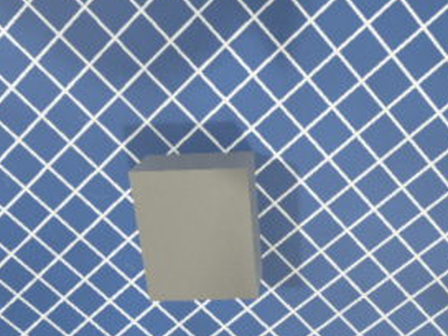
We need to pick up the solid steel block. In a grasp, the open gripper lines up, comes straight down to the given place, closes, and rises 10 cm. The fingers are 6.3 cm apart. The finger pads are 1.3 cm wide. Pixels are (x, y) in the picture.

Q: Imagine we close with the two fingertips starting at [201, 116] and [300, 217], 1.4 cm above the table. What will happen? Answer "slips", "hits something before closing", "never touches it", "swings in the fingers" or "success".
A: slips
